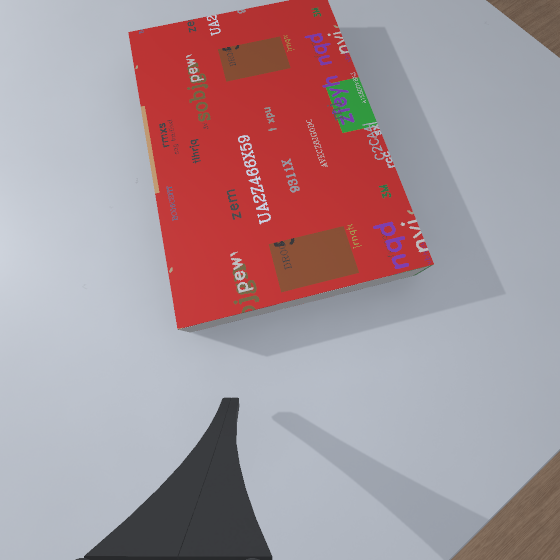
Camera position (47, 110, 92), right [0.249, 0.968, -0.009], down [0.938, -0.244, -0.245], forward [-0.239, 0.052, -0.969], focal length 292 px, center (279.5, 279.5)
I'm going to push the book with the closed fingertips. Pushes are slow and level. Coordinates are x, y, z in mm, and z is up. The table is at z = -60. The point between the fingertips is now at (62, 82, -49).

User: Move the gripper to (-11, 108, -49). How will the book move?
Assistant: It slides along with almost no turn.
